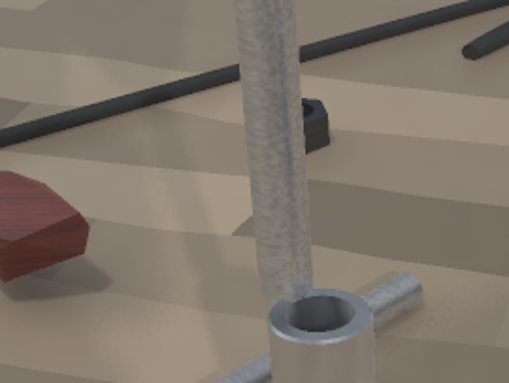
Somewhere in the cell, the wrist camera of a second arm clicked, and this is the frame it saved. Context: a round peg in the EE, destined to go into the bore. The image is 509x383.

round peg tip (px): (286,289)
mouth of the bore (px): (319,313)
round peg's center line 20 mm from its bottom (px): (276,156)
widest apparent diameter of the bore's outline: 71 px
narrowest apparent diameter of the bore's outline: 36 px
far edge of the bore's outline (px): (318,295)
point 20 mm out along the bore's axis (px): (311,178)
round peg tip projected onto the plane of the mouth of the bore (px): (287,303)
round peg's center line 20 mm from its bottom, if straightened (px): (276,153)

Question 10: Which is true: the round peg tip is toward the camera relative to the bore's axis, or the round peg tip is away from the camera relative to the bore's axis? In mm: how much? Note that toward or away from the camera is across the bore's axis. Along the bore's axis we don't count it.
3.1 mm away

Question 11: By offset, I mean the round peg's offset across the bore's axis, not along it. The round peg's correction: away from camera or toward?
Toward the camera.

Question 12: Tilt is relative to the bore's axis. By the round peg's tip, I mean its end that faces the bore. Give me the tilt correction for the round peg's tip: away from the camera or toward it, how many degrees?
Toward the camera, 3°

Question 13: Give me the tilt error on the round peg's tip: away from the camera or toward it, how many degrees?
Away from the camera, 3°
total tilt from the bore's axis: 3°
